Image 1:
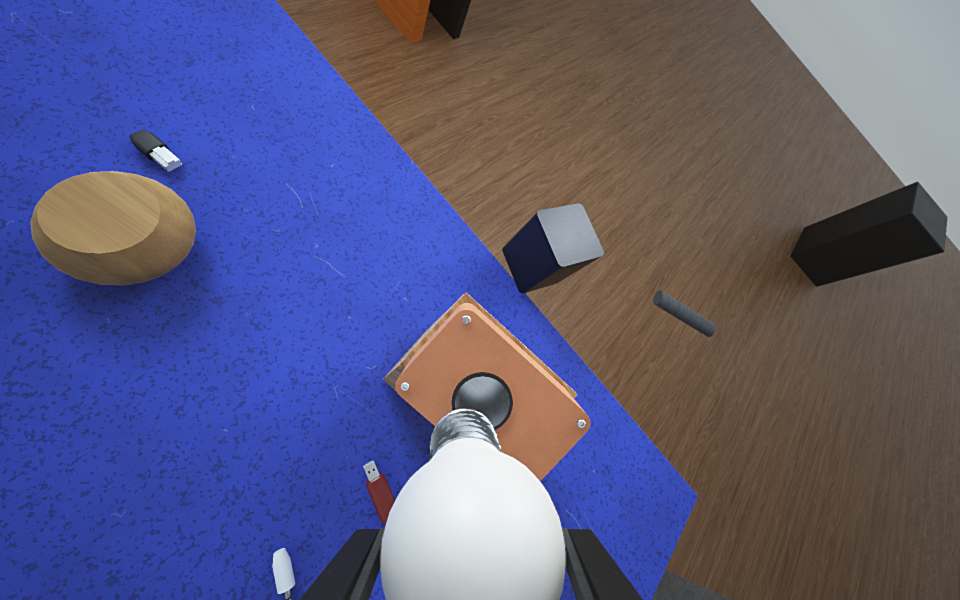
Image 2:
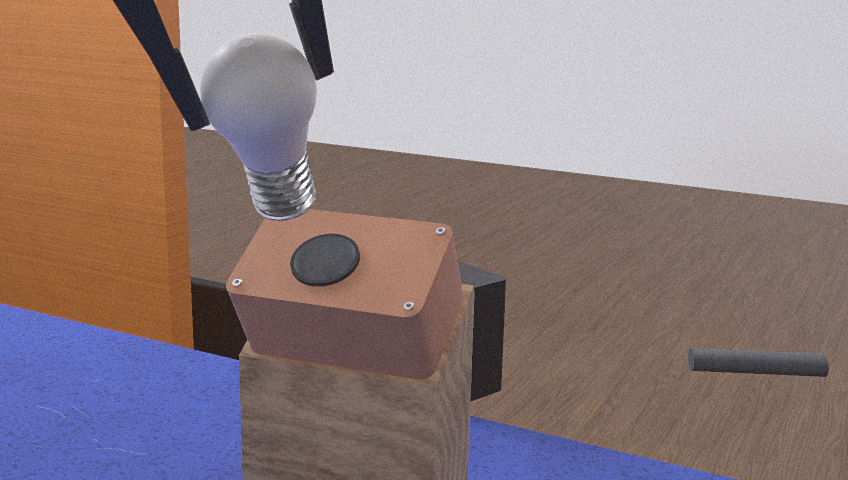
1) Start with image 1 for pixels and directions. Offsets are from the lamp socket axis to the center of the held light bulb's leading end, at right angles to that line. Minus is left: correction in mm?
9 mm
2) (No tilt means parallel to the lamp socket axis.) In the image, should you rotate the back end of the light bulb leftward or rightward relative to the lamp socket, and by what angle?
Leftward, 3°
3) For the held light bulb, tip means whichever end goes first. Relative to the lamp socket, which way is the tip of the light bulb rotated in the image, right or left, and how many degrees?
Left, 3 degrees
